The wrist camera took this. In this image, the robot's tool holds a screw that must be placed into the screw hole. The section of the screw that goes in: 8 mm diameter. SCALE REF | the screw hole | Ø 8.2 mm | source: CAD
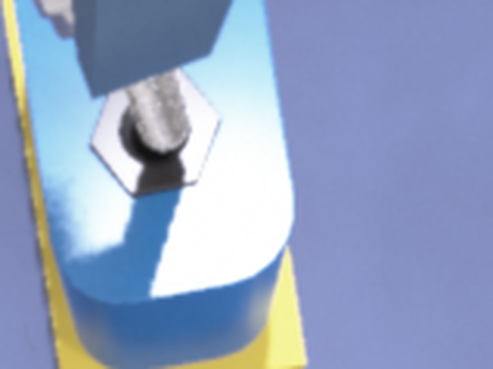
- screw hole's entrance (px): (154, 129)
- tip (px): (165, 122)
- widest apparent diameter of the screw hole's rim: 53 px
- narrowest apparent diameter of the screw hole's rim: 51 px
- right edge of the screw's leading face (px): (190, 119)
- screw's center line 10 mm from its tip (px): (156, 94)
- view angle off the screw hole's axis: 29°
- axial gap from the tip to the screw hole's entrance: 7.9 mm
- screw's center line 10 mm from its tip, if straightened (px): (164, 81)
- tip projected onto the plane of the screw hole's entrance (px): (165, 151)
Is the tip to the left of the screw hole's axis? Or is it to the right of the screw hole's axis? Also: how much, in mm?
right, 1.6 mm
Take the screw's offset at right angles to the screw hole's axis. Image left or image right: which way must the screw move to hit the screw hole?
Image left
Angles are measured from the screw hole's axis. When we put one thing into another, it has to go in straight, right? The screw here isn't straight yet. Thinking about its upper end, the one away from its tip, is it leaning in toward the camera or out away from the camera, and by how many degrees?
In toward the camera, 8 degrees.
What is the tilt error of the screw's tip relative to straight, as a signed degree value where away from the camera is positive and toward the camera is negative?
+8°
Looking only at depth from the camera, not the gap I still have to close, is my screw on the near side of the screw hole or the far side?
It's on the near side.
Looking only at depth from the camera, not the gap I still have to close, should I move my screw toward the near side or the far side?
Toward the far side.
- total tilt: 11°
